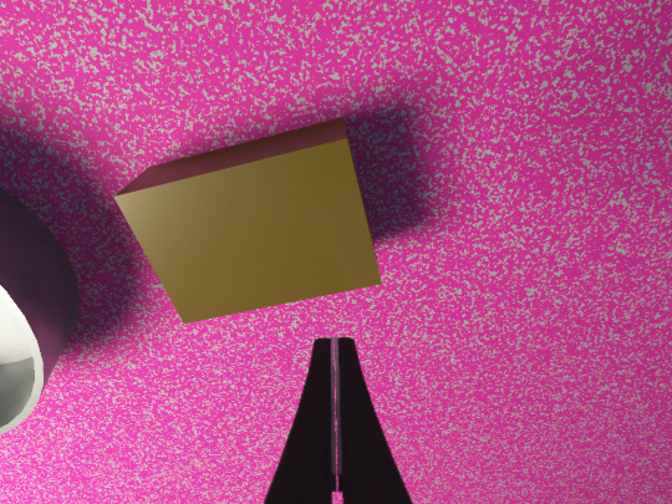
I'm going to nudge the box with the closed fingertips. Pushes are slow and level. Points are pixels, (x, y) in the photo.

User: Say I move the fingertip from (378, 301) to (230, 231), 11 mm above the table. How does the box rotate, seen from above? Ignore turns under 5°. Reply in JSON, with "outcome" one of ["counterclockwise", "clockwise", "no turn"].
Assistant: {"outcome": "clockwise"}

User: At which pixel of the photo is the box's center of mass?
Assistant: (261, 223)
